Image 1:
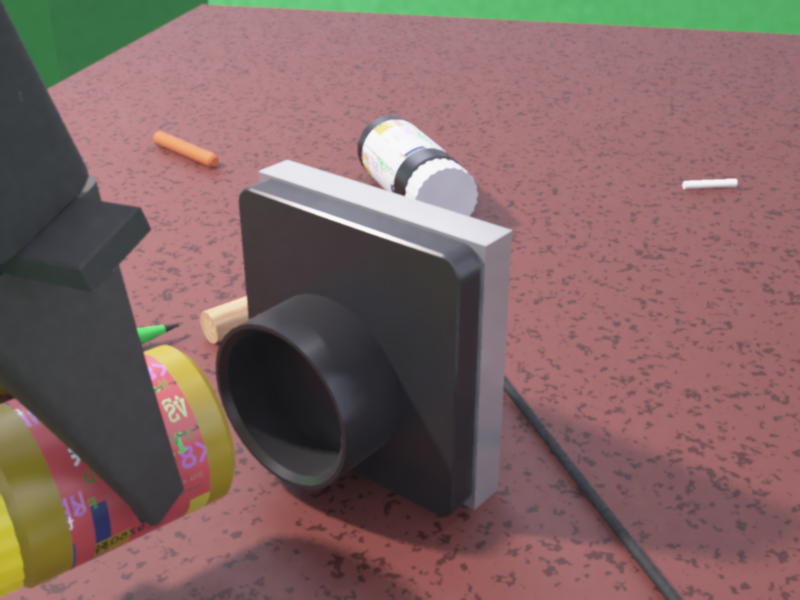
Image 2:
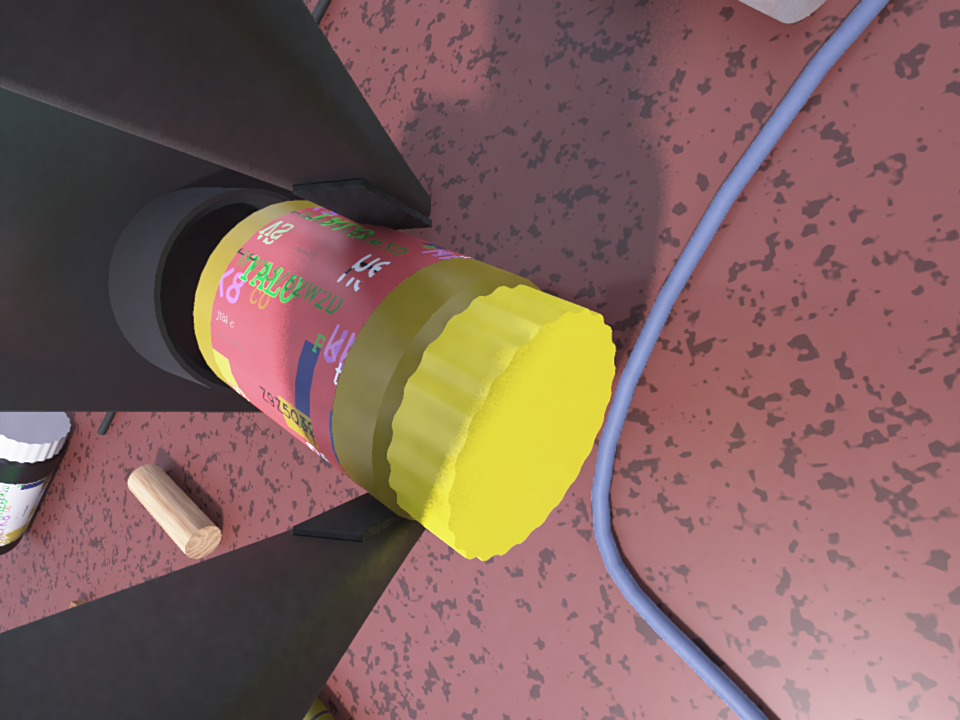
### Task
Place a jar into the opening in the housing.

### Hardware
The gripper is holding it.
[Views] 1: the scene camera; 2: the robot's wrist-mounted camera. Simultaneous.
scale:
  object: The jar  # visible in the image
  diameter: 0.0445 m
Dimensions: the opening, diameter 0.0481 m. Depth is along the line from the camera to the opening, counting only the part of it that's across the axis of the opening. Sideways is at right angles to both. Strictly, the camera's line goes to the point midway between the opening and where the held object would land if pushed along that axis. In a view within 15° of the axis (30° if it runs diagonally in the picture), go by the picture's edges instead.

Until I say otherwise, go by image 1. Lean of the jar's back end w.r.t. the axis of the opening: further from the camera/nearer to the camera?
further
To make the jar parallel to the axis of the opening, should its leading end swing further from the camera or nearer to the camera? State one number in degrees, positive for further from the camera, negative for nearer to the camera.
8.4
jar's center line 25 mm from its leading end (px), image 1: [110, 455]
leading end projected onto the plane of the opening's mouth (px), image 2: [216, 285]
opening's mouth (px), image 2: [260, 295]
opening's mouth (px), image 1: [277, 408]
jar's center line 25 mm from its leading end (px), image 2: [362, 339]
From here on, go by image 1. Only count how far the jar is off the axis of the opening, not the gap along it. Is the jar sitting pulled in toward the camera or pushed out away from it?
Pulled in toward the camera, 8.6 mm.
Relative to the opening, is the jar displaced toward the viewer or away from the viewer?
Toward the viewer
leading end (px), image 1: [196, 419]
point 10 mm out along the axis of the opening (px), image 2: [282, 299]
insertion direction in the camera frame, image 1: [0.63, -0.37, 0.68]
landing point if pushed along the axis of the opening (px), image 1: [275, 373]
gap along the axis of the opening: 30.4 mm
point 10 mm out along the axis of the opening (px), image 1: [253, 423]
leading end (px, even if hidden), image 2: [290, 300]
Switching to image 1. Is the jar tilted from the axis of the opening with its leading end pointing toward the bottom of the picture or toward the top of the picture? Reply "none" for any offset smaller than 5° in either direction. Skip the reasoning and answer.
down
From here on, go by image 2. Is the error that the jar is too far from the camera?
No
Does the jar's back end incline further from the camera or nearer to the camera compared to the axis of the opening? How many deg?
0.1° nearer
